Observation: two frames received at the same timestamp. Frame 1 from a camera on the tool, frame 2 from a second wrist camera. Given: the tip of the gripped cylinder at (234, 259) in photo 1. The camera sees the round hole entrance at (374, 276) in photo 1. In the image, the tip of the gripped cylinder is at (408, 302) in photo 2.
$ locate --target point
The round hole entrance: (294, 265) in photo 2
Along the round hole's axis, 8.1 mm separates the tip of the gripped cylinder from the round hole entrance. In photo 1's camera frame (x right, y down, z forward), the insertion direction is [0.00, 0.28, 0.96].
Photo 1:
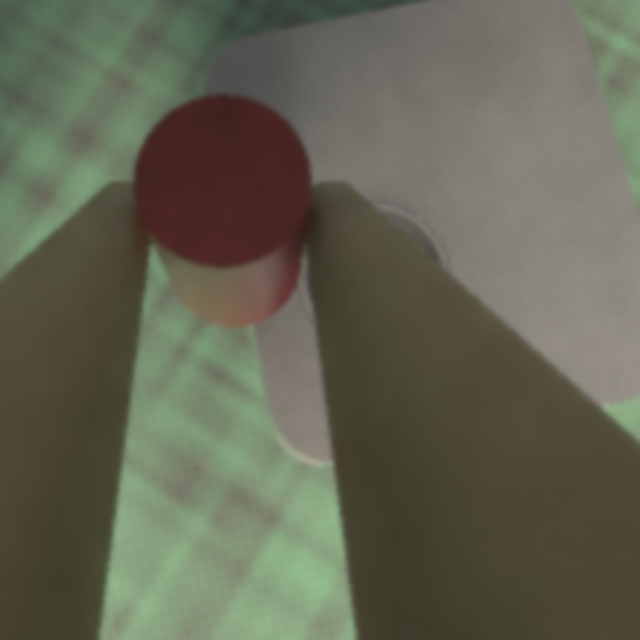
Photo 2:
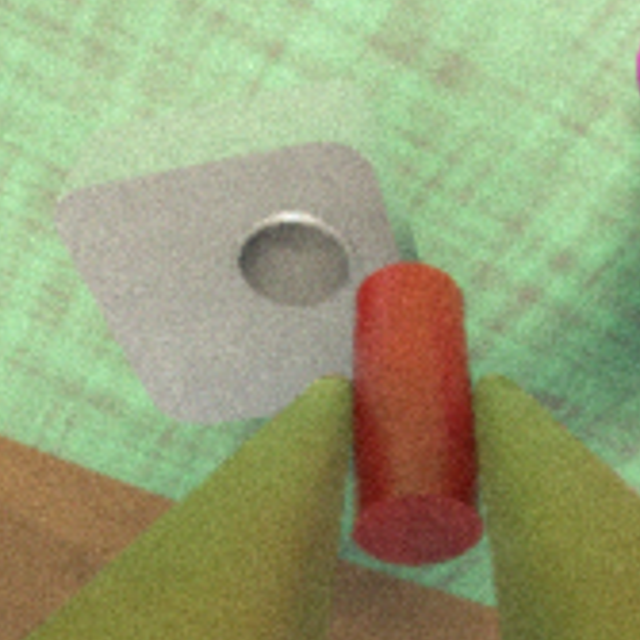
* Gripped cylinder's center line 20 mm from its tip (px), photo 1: (229, 229)
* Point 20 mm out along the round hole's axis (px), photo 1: (392, 250)
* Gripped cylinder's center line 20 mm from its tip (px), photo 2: (412, 395)
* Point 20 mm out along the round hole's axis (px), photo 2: (283, 350)
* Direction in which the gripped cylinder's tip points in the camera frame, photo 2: [-0.03, -0.71, 0.70]
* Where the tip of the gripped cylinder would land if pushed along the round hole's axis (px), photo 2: (408, 270)
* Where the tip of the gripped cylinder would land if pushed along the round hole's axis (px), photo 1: (233, 269)
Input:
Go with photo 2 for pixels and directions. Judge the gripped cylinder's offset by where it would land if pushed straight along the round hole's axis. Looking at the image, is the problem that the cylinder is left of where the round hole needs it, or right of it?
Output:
It's right of it.
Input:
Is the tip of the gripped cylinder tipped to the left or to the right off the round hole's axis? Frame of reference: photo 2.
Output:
Left
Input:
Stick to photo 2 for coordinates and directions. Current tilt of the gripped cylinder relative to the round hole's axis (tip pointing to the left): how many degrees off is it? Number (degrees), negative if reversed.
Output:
2
